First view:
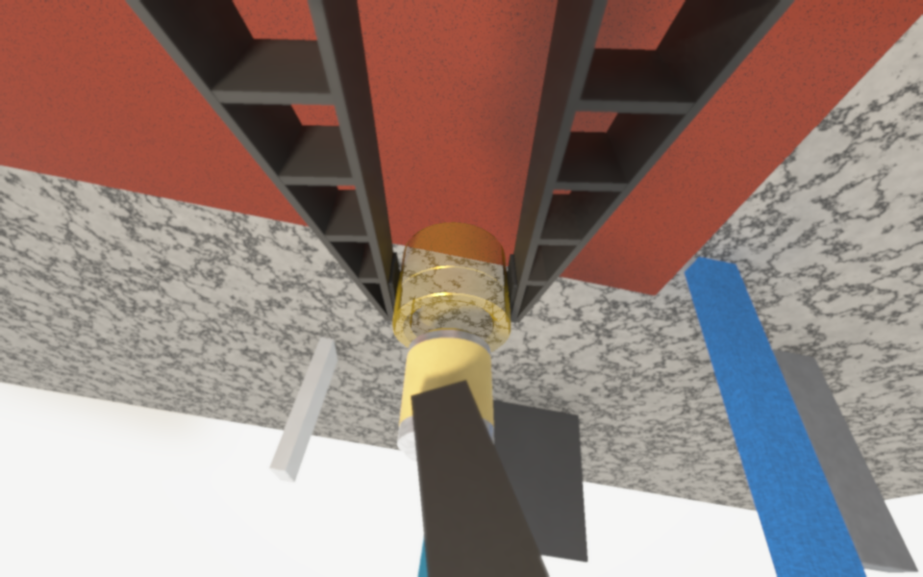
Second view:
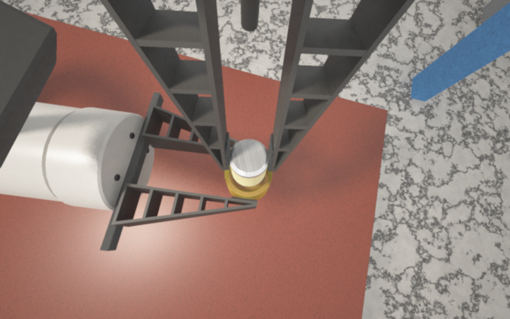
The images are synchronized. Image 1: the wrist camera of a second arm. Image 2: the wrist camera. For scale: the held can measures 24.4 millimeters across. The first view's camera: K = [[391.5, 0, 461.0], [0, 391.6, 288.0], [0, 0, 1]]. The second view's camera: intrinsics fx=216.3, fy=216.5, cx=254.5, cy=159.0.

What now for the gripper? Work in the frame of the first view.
It's lined up and straight, so push it straight in.
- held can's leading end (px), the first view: (449, 346)
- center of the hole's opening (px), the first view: (451, 331)
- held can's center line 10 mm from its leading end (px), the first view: (448, 377)
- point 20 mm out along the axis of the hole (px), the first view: (449, 391)
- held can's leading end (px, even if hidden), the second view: (248, 171)
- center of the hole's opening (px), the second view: (248, 172)
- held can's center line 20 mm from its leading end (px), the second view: (248, 162)
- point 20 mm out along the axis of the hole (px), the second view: (248, 164)
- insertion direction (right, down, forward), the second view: [-0.04, 0.34, 0.94]
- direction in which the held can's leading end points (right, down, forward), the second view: [-0.04, 0.34, 0.94]
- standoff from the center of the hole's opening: 0.0056 m
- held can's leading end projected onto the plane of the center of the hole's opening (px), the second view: (248, 173)
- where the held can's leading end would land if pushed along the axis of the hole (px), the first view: (450, 331)
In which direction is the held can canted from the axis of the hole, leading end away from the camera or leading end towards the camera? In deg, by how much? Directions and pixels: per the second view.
0 deg
